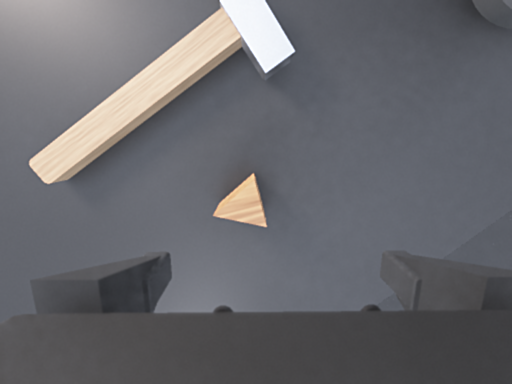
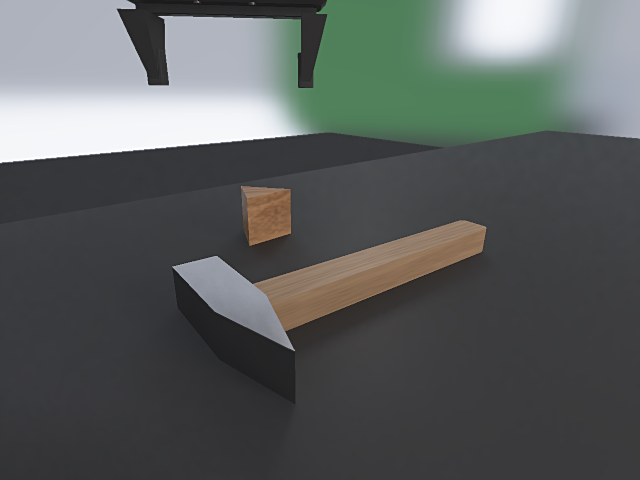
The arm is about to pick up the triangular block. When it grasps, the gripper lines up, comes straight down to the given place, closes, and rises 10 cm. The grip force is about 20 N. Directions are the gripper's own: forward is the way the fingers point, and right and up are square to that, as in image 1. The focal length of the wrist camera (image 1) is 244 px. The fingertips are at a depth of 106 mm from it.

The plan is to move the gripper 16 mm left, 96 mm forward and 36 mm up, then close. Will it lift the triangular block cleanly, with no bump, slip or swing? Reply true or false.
false

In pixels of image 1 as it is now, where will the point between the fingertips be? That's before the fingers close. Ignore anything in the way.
(246, 162)

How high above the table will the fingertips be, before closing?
14 mm
